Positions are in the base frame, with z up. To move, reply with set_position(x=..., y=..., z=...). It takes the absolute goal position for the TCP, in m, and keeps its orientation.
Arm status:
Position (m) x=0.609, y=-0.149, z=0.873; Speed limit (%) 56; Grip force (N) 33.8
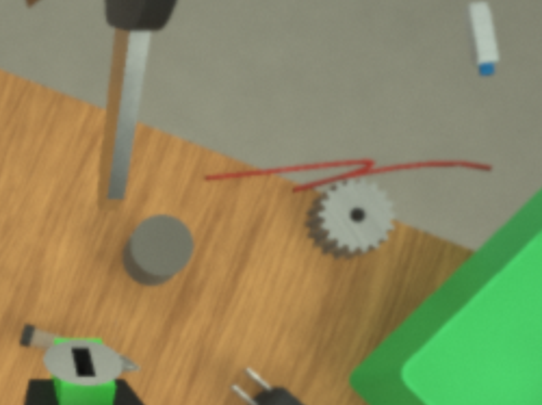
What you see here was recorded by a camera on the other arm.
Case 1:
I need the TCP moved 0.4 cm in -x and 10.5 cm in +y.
set_position(x=0.605, y=-0.044, z=0.873)
